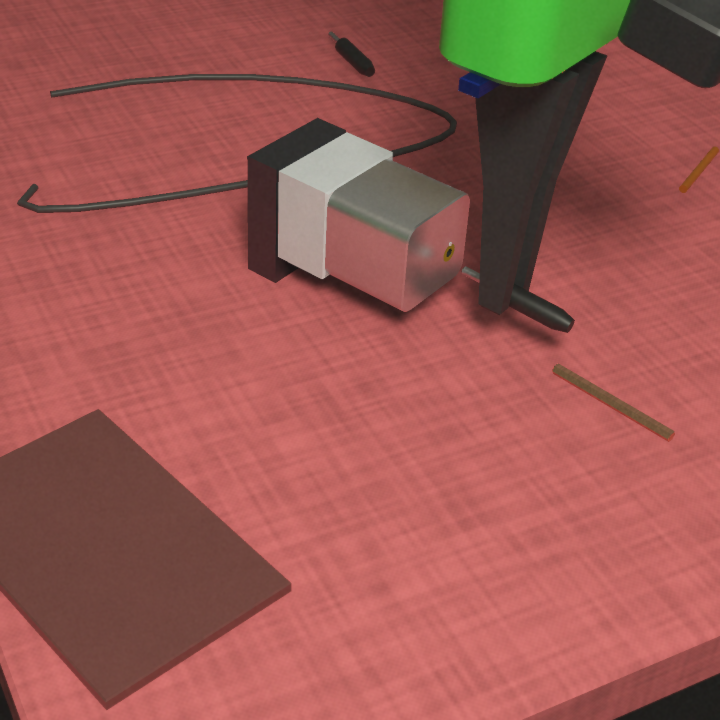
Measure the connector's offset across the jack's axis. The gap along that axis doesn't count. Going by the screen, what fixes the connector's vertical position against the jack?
Bring it higher

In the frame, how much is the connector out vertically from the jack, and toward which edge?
4.2 mm, toward the bottom edge

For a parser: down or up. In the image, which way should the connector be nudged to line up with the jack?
up

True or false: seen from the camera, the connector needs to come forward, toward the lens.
True

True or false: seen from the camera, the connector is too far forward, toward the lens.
False

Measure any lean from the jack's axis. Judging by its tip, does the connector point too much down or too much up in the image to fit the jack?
up

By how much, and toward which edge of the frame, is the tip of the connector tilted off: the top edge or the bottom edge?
2.2° toward the top edge

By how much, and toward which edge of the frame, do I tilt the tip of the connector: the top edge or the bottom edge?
2.2° toward the bottom edge

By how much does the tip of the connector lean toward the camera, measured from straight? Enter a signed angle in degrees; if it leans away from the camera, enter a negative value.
5.0°

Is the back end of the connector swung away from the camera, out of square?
Yes

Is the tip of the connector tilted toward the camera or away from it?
toward
